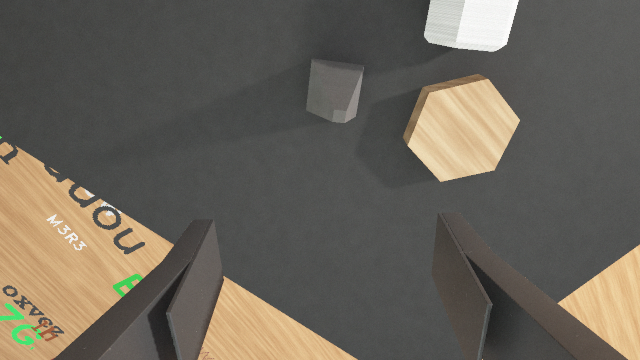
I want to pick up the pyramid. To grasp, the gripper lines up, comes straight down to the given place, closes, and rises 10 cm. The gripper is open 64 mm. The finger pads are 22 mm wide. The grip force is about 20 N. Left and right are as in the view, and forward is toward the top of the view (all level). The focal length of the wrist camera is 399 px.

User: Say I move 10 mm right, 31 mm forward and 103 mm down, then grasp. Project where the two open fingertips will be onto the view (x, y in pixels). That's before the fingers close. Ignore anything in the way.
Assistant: (279, 79) and (407, 75)

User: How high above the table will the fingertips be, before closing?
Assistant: 43 mm

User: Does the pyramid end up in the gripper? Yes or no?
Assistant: Yes
